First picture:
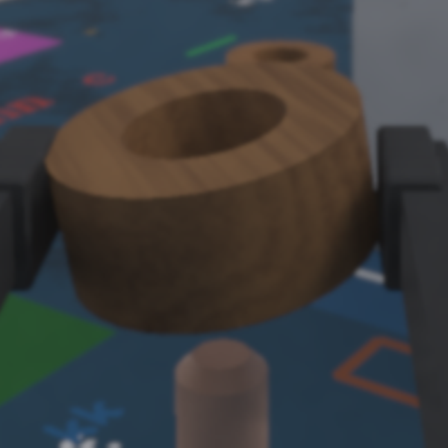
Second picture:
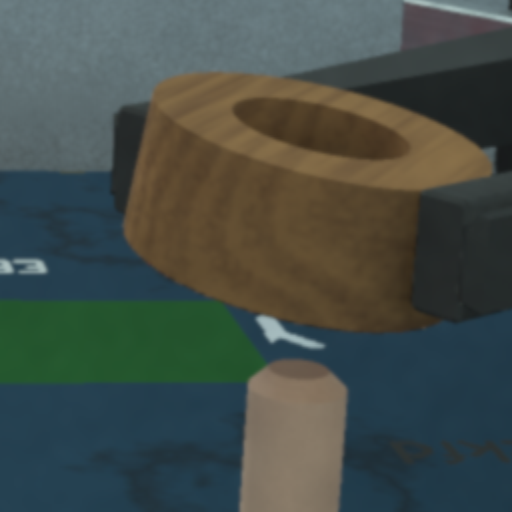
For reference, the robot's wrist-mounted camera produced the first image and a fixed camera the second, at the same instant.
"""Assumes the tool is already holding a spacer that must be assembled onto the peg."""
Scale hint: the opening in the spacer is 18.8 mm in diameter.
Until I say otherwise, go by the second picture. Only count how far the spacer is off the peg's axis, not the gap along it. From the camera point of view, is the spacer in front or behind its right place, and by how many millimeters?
In front, 1 mm

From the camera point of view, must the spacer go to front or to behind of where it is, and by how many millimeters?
To behind, 1 mm

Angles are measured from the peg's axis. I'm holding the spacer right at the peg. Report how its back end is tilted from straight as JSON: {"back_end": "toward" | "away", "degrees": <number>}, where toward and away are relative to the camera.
{"back_end": "toward", "degrees": 3}

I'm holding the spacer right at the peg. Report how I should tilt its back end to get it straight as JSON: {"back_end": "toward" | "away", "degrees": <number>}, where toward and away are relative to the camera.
{"back_end": "away", "degrees": 3}

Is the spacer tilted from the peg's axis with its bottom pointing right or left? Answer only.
Left

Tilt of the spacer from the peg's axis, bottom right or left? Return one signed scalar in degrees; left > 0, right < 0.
9
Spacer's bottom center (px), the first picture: (227, 246)
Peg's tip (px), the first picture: (221, 354)
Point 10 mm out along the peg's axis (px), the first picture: (220, 271)
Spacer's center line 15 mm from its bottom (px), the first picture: (205, 125)
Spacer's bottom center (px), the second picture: (287, 263)
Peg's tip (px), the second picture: (298, 369)
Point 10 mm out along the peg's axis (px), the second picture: (305, 280)
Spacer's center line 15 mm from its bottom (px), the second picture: (319, 131)
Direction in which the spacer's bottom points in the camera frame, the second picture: [-0.17, 0.94, 0.29]
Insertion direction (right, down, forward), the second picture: [-0.02, 0.97, 0.22]
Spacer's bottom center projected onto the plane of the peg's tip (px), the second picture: (280, 371)
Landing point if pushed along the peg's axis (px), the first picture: (228, 344)
